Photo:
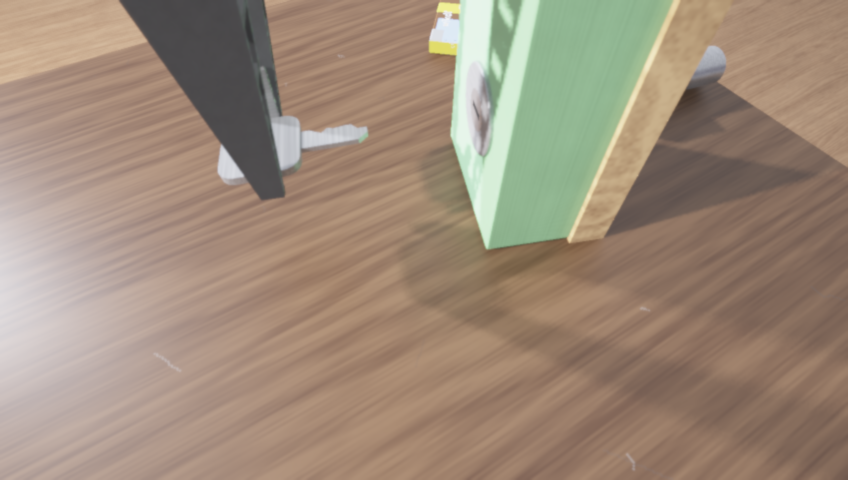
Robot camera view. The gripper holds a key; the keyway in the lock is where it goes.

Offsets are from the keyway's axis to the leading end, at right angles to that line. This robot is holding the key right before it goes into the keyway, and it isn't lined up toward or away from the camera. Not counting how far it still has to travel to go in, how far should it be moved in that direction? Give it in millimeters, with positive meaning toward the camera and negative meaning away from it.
+2.6 mm
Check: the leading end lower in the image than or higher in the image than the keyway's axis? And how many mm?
2.5 mm lower
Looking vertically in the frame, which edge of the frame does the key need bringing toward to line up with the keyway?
The top edge
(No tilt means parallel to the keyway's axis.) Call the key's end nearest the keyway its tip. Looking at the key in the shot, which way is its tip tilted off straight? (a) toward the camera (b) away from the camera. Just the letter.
a
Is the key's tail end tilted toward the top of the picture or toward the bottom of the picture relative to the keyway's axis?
Down
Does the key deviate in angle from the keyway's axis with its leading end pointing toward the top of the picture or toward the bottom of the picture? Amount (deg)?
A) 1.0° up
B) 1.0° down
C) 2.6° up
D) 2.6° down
C
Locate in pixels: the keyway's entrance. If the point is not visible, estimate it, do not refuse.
(476, 110)
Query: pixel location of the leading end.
(367, 131)
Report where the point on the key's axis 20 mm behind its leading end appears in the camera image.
(305, 141)
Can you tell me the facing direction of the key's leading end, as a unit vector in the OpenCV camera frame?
[0.98, -0.17, 0.03]
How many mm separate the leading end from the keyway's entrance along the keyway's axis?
35.6 mm
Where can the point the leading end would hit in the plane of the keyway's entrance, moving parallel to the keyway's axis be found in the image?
(474, 118)
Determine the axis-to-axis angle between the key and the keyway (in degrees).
4.7
